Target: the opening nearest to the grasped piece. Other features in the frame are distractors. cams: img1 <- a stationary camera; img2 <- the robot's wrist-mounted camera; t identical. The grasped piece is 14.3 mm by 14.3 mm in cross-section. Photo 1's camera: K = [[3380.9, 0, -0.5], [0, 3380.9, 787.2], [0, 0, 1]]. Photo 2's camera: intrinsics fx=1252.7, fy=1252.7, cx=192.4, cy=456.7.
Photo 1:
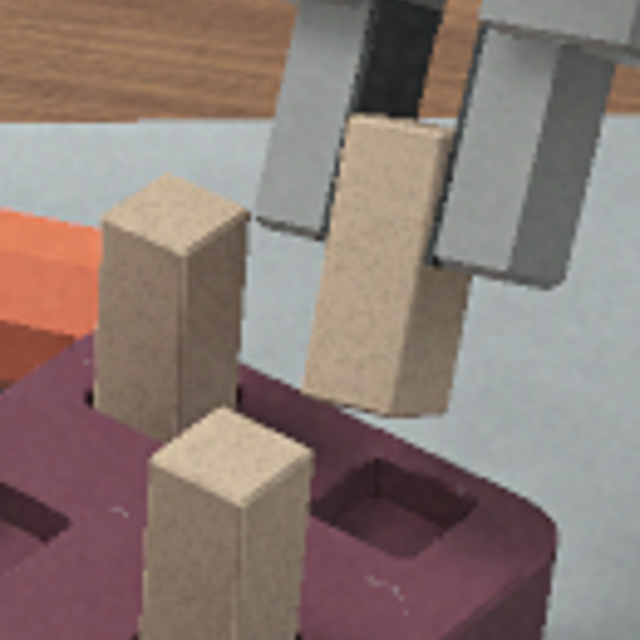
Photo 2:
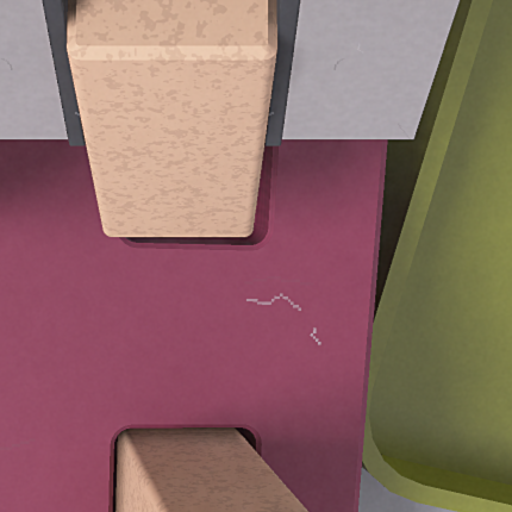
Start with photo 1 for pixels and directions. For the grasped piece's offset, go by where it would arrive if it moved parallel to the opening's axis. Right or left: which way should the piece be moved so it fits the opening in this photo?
right
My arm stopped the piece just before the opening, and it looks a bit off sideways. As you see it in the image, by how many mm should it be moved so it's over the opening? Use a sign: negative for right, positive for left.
-4 mm
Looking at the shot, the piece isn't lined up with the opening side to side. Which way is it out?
Left
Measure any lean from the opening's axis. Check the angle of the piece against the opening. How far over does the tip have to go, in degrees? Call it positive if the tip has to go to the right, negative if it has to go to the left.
+4°
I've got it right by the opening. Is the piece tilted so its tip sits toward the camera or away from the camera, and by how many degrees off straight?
Tip toward the camera, 27°
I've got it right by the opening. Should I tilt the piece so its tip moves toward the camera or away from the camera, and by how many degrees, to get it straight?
Tip away from the camera, 27°
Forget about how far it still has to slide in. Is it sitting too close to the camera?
No
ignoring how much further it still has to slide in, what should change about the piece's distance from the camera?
make it closer
